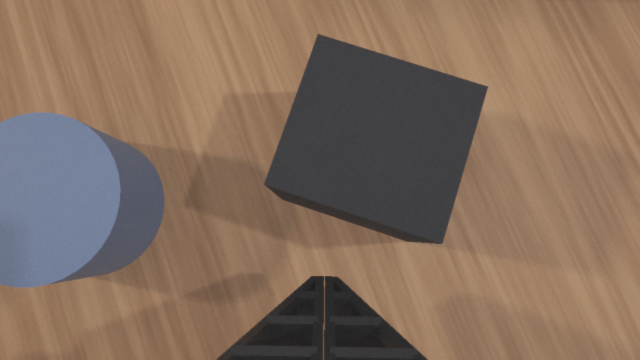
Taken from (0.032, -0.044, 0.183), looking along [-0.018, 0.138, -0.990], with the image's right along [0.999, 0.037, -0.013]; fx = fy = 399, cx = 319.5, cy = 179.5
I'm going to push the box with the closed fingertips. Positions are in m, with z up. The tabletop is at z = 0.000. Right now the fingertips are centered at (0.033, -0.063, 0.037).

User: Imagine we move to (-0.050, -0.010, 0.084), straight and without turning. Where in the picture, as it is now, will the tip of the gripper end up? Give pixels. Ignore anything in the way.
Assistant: (14, 90)

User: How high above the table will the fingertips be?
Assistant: 0.084 m

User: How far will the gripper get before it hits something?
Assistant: All the way

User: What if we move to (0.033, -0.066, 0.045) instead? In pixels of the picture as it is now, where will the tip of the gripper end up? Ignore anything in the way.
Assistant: (324, 300)

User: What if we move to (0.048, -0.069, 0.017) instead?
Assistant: (362, 297)
